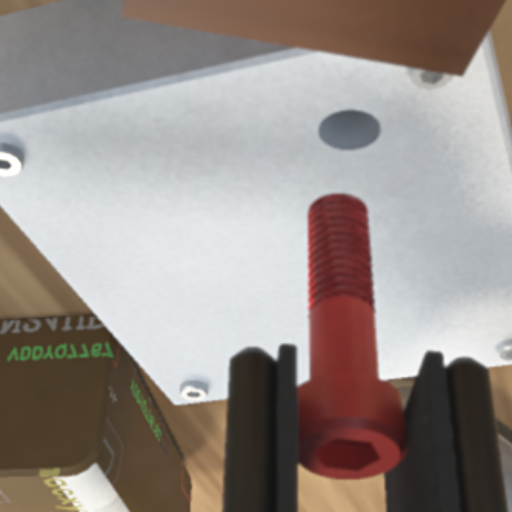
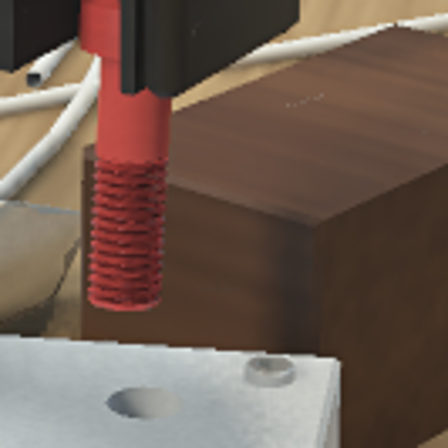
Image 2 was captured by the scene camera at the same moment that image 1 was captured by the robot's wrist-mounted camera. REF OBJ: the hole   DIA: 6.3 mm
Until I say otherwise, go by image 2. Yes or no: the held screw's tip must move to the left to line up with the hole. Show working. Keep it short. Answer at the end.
Tip at (124, 300), hole at (145, 402)
Gap along the axis ≈ 9.3 mm
Pushed straight in, it lands at (123, 404)
Its miss has a component of 21.7 px to the left
Scale that way ≈ 12.23 px/mm
Offset = 21.7 / 12.23 = 1.8 mm
=> No

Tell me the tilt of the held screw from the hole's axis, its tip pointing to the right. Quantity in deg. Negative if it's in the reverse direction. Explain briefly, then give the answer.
Tip at (124, 300)
10 mm back along its center line: (130, 181)
If it were straight, that would be at (125, 185)
The difference has a component of 5.1 px to the right
At about 12.61 px/mm, that's 5.1 / 12.61 = 0.4 mm
Its rear end leans asin(0.4 / 10) = 2° that way, so its tip points to the left
=> -2

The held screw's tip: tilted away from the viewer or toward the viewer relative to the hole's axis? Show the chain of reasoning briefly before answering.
Tip at (124, 300)
10 mm back along its center line: (130, 181)
If it were straight, that would be at (125, 185)
The difference has a component of 4.2 px away from the viewer
At about 4.44 px/mm, that's 4.2 / 4.44 = 0.9 mm
Its rear end leans asin(0.9 / 10) = 5° that way, so its tip points toward the viewer
=> Toward

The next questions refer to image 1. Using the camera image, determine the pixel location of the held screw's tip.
(337, 212)

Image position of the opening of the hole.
(349, 130)

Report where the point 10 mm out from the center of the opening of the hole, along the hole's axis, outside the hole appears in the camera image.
(353, 210)

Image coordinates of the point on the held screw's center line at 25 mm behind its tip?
(347, 450)

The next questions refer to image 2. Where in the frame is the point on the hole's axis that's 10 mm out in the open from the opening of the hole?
(146, 290)

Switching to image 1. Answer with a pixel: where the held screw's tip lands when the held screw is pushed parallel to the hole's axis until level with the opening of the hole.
(335, 138)
